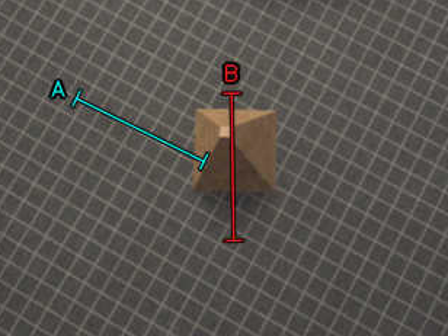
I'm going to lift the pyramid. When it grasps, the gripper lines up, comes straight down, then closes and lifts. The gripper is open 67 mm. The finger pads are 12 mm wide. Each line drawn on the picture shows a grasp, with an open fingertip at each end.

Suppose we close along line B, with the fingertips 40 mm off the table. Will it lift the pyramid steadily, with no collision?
Yes
